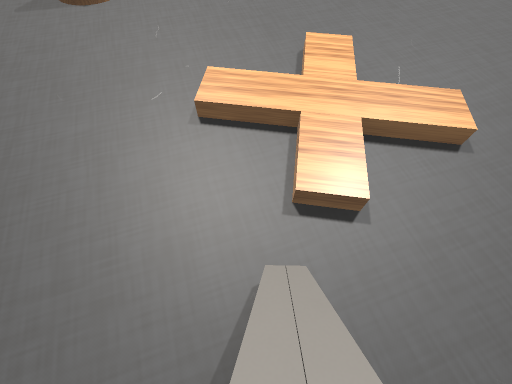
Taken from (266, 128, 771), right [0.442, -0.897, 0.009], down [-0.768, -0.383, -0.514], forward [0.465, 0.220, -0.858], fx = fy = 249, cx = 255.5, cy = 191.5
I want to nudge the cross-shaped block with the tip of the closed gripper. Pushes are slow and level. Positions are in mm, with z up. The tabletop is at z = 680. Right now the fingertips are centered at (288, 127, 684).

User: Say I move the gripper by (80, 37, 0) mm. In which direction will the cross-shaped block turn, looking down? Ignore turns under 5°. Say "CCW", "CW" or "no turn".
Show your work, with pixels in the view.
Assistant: The push goes from (284, 275) to (279, 101).
In the view, it goes mostly up.
The center of mass is at (327, 103).
The push's line passes left of the center of mass.
Pushing up, left of the center of mass, turns it clockwise.
Answer: CW

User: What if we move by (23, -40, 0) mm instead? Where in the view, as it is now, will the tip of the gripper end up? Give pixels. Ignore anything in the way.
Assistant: (417, 267)

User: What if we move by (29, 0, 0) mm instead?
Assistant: (312, 208)
